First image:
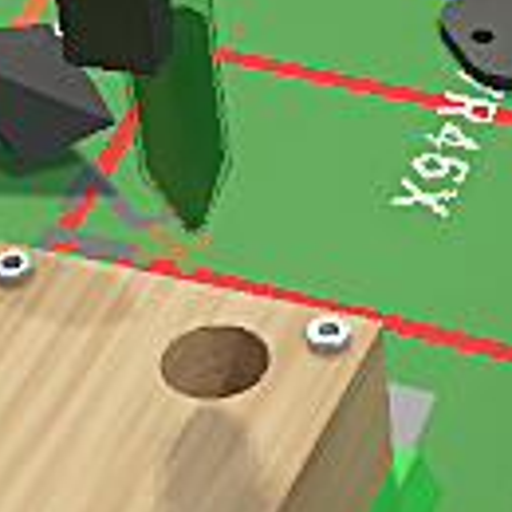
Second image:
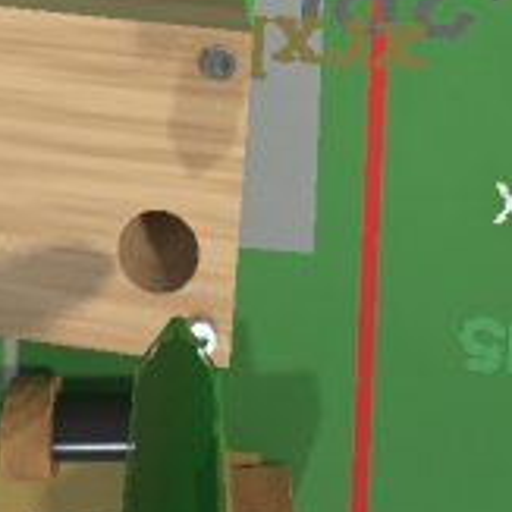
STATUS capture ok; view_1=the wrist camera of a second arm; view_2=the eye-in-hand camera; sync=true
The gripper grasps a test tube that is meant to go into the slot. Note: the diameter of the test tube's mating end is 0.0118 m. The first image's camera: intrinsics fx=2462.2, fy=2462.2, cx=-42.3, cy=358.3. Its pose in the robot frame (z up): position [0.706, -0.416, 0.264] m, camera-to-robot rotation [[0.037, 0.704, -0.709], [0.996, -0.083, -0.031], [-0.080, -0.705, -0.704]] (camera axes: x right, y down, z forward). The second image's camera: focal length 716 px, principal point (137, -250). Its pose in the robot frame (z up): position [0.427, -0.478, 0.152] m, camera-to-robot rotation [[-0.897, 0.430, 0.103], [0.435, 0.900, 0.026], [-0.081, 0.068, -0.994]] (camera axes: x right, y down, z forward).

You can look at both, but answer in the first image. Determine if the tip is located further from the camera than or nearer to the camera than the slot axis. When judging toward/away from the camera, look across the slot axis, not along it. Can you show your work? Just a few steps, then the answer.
The first image: tip at (194, 228), slot at (214, 361)
The second image: tip at (178, 325), slot at (158, 252)
Let g be the gap along the axis, d the offset away from the first image's camera, and s the offset to the right in the first image
s ≈ -0.3 mm
In the first image it looks 17.3 mm out along the axis: 0.74 g + 0.68 d = 17.3
In the second image it looks 8.7 mm out along the axis: 0.55 g - 0.4 d + 0.74 s = 8.7
Solving: g = 19.4 mm, d = 4.3 mm
=> further

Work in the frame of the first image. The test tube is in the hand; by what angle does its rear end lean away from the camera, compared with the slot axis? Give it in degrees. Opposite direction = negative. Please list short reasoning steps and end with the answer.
If it were straight, the test tube would be seen about 51° from end-on
It's seen about 51° from end-on
Its rear end leans 51 - 51 = 0°
=> 0
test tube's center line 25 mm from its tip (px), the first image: (172, 72)
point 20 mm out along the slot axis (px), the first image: (198, 247)
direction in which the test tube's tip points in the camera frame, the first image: [0.17, 0.73, 0.66]
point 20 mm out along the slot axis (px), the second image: (152, 340)
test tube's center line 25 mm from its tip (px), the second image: (174, 489)
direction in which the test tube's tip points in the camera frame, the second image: [0.07, 0.03, 1.00]
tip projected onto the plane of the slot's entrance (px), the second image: (180, 241)
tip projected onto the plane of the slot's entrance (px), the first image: (209, 339)
